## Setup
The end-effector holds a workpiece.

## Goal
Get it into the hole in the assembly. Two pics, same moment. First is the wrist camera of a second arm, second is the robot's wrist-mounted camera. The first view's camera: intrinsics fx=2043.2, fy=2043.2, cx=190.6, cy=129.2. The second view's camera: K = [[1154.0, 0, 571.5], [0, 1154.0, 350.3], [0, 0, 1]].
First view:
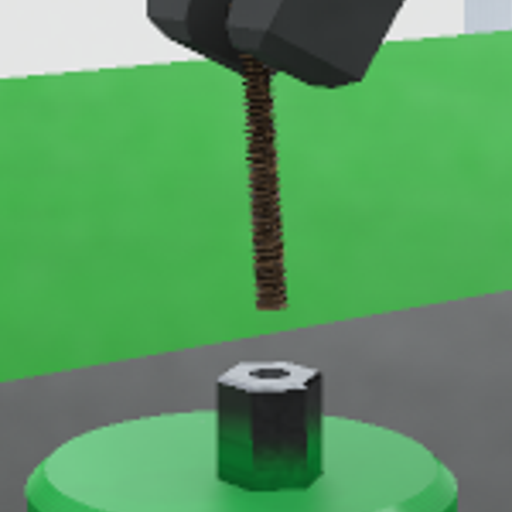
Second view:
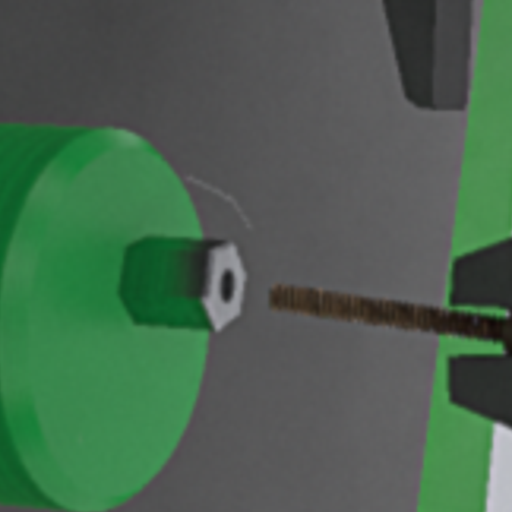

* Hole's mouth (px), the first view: (269,373)
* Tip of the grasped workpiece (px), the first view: (271,307)
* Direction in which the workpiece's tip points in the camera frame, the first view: [0.06, 0.99, 0.09]
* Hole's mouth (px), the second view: (227,285)
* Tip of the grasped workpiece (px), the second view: (273,296)
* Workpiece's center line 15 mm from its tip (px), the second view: (420,317)
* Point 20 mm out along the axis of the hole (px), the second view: (421,298)
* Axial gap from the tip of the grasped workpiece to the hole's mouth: 5.5 mm
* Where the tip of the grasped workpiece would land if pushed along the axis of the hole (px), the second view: (221,293)
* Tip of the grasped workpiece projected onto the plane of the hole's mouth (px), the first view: (272,369)
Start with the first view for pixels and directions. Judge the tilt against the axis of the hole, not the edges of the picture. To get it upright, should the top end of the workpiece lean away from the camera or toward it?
toward
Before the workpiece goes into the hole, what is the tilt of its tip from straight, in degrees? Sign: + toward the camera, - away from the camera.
+3°
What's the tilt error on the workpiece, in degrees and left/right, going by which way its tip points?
3° right
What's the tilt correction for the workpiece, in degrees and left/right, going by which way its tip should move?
3° left
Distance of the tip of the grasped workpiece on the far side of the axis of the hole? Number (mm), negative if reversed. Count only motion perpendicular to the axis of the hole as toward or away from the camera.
1.5
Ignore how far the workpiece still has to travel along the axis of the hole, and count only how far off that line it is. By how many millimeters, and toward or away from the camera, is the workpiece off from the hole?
1.5 mm away from the camera.
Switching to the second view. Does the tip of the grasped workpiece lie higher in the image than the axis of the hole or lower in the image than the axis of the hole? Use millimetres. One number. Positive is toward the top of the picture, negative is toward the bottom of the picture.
-0.8
